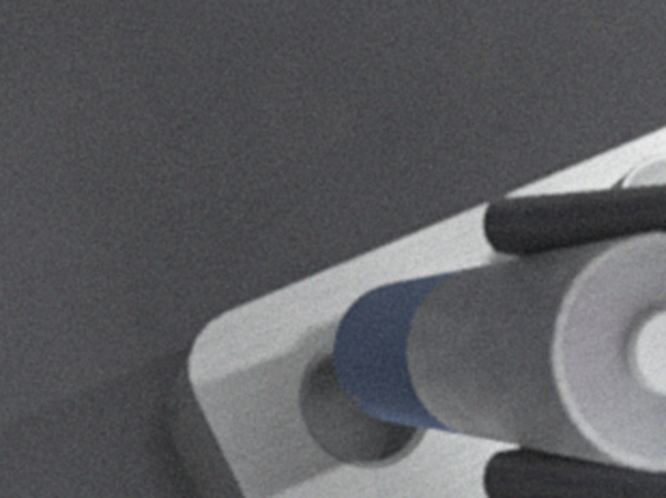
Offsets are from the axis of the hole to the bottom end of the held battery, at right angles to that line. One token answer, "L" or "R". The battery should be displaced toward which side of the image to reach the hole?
R

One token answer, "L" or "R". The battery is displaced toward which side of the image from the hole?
L

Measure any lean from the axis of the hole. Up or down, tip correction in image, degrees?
Down 16°

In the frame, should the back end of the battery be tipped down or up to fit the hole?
up

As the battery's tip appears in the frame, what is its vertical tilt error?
Tip tilted up
